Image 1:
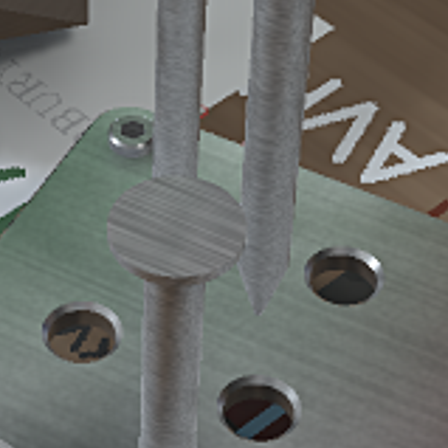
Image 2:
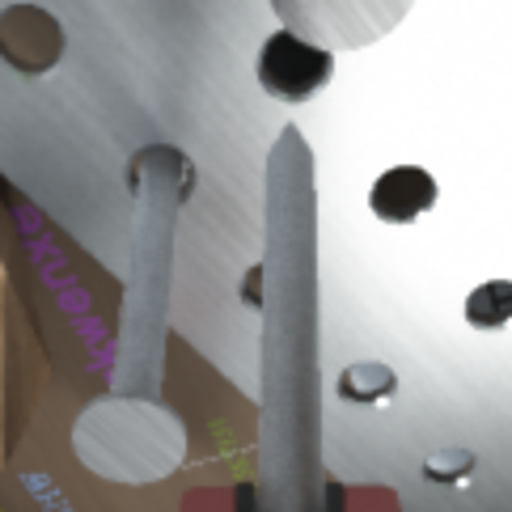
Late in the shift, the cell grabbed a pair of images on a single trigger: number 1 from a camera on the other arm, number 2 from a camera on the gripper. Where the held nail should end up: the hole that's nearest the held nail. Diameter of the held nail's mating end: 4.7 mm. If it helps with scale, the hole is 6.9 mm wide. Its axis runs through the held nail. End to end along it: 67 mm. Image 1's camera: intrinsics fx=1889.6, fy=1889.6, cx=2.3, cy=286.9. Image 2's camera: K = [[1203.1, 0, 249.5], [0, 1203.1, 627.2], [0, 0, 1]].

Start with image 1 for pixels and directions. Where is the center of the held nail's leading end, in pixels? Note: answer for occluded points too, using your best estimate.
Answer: x=258, y=313
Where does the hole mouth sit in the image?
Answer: x=258, y=408
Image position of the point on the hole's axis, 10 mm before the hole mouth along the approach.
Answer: x=265, y=341
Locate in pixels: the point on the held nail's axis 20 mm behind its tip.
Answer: x=271, y=156
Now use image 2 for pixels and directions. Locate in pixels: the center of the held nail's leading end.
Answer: x=290, y=123
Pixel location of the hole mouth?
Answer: x=295, y=65
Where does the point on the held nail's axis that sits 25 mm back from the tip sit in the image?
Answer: x=290, y=276
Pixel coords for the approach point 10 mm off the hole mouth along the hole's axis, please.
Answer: x=296, y=114
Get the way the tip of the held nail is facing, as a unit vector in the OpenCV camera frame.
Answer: [0.02, -0.78, 0.63]
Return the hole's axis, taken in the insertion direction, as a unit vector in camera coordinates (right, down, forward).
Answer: [0.02, -0.78, 0.63]
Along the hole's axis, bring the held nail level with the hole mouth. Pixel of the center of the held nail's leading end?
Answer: x=290, y=57
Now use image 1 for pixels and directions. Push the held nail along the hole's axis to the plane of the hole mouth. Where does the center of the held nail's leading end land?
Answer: x=249, y=402
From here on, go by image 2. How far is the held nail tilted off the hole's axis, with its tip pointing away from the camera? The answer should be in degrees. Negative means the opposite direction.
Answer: 0
